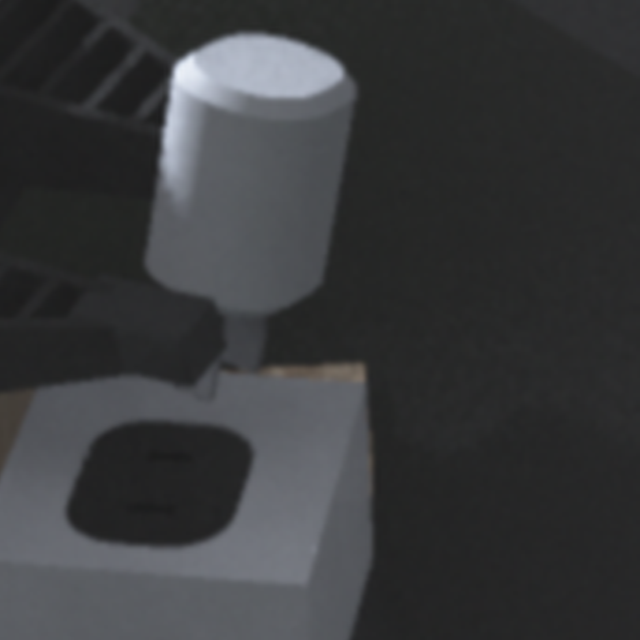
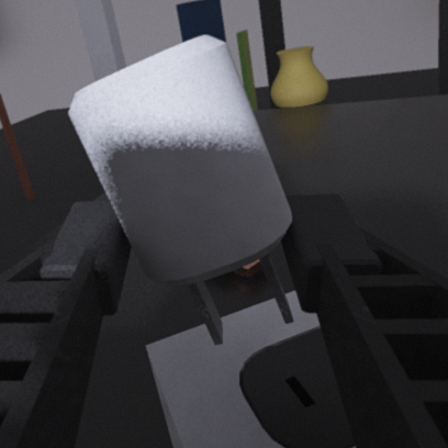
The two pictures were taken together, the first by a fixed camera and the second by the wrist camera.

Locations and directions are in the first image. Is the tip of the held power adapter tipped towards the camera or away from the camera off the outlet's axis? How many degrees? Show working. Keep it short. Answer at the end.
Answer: If it were straight, the held power adapter would be seen about 56° from end-on
It's seen about 64° from end-on
Its tail end leans 64 - 56 = 8° away from the camera, so its tip points towards the camera
Final answer: 8° towards
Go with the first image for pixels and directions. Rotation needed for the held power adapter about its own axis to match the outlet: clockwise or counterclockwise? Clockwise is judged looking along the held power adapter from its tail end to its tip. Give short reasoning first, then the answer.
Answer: Across its tip, its midline runs from (197, 372) to (234, 387)
Matched to the outlet, that would run from (194, 375) to (237, 385)
So it's rolled about 20° clockwise
Final answer: counterclockwise
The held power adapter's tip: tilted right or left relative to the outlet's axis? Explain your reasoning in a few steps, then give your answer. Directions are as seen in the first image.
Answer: Tip at (216, 380)
30 mm back along its center line: (247, 189)
If it were straight, that would be at (203, 200)
The difference has a component of 45.1 px right
At about 7.15 px/mm, that's 45.1 / 7.15 = 6.3 mm
Its tail end leans asin(6.3 / 30) = 12° that way, so its tip points left
Final answer: left
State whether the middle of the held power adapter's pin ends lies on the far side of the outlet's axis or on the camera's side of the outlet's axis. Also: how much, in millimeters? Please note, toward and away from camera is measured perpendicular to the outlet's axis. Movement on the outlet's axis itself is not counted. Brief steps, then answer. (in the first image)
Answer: The first image: tip at (216, 380), outlet at (160, 482)
The second image: tip at (253, 324), outlet at (331, 377)
Let g be the gap along the axis, d the offset away from the first image's camera, and s the offset to the right in the first image
s ≈ 9.1 mm
In the first image it looks 13.9 mm out along the axis: 0.81 g + 0.58 d - 0.01 s = 13.9
In the second image it looks 8.1 mm out along the axis: 0.7 g - 0.51 d + 0.5 s = 8.1
Solving: g = 11.2 mm, d = 8.4 mm
Final answer: 8.4 mm to the far side
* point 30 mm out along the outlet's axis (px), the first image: (146, 306)
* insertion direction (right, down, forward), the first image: [0.04, 0.78, 0.62]
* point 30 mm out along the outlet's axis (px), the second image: (317, 228)
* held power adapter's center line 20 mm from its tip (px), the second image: (210, 226)
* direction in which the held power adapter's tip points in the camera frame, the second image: [0.39, 0.89, 0.21]
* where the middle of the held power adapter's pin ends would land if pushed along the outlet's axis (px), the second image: (260, 373)
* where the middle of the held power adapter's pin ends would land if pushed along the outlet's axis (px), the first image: (220, 444)
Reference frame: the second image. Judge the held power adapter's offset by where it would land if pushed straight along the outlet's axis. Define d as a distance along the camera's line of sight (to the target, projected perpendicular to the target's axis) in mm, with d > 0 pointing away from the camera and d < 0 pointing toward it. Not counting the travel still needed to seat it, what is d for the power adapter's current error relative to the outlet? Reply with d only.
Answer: 1.5
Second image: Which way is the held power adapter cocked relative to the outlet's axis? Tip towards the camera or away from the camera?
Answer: towards
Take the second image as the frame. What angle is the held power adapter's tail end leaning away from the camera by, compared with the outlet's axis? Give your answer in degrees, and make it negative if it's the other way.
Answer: 5
